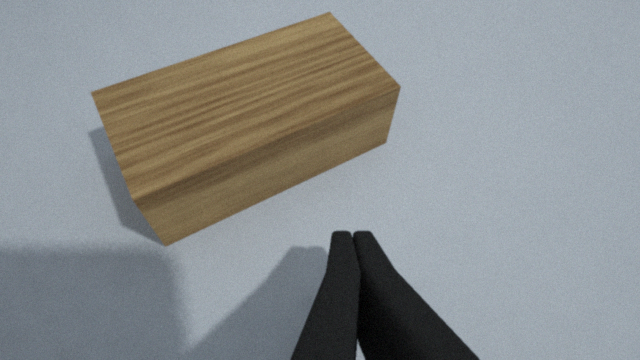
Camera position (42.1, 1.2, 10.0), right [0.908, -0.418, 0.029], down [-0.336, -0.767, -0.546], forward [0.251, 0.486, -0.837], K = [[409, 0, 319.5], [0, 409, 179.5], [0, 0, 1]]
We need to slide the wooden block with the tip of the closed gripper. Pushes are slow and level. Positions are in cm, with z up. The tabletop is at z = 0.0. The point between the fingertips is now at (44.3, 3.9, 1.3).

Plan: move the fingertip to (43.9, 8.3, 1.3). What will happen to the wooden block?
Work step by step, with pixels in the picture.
The push goes from (350, 267) to (263, 132).
In the picture, it goes mostly up.
The center of mass is at (253, 120).
The push's line passes through the center of mass.
Pushing up, through the center of mass, slides it with almost no turn.
Answer: It slides along with almost no turn.
